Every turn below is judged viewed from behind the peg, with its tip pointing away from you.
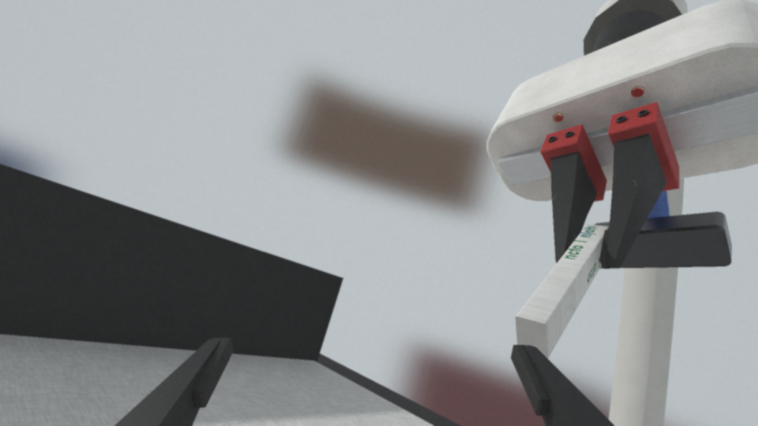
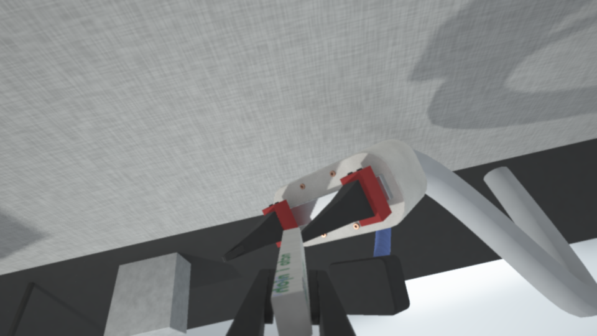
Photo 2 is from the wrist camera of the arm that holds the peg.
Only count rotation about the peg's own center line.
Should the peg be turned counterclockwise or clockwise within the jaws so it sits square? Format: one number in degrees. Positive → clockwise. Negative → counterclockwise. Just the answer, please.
14
